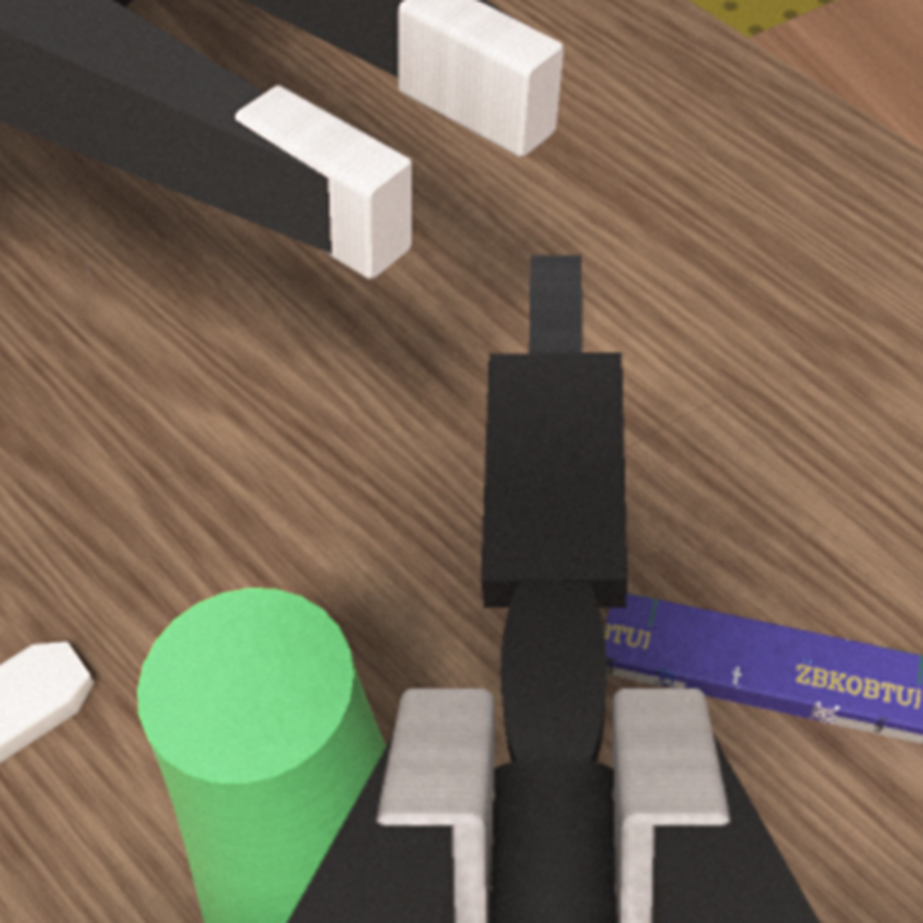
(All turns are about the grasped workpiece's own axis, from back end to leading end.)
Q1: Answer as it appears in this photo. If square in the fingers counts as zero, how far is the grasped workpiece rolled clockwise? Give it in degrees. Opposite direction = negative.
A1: -0.7
